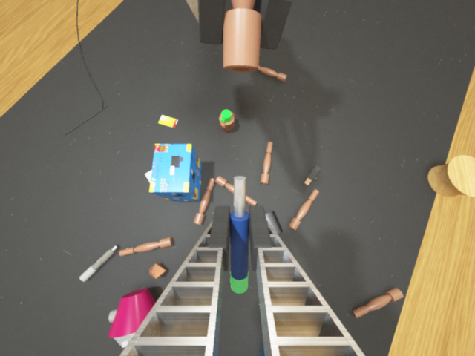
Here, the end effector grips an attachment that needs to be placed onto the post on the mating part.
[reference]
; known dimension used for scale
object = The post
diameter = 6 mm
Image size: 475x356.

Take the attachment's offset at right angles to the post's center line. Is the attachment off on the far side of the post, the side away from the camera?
No
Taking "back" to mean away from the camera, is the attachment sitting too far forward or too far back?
too far forward
